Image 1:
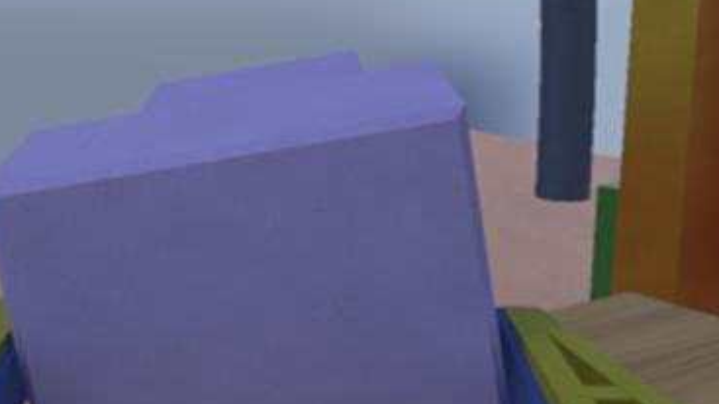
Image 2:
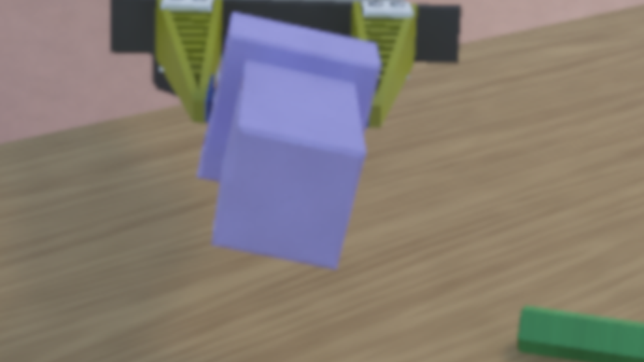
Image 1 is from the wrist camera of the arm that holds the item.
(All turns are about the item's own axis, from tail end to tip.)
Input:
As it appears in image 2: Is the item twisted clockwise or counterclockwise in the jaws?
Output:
clockwise

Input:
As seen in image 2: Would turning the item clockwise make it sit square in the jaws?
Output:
no

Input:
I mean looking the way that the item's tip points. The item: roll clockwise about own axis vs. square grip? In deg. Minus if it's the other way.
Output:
-11
